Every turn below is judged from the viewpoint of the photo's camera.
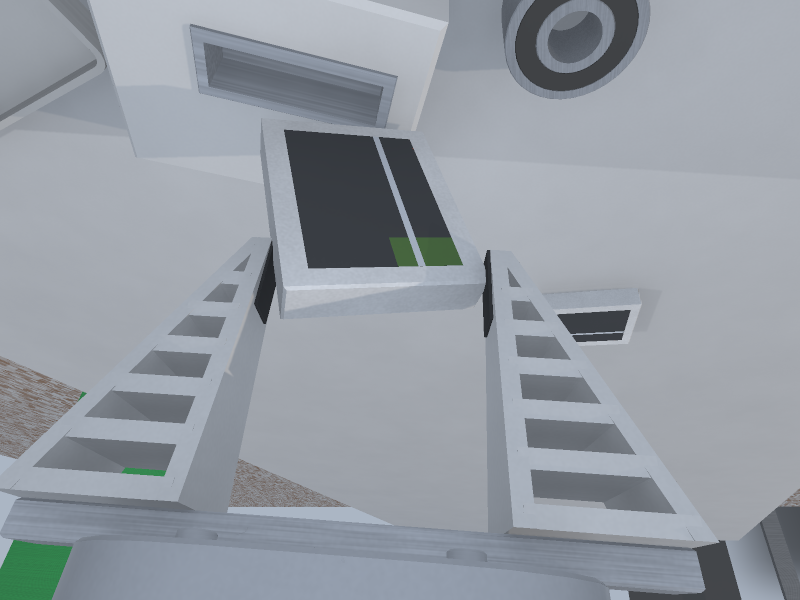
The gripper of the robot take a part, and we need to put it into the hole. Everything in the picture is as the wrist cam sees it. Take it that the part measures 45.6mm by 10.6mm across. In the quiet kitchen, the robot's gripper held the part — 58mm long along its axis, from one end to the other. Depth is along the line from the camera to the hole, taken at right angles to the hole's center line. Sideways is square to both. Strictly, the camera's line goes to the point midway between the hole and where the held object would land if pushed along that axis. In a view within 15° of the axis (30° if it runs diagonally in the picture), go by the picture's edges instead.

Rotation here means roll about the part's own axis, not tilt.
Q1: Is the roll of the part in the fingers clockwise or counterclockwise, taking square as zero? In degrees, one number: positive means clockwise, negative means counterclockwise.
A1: 14

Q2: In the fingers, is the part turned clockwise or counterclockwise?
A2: Clockwise
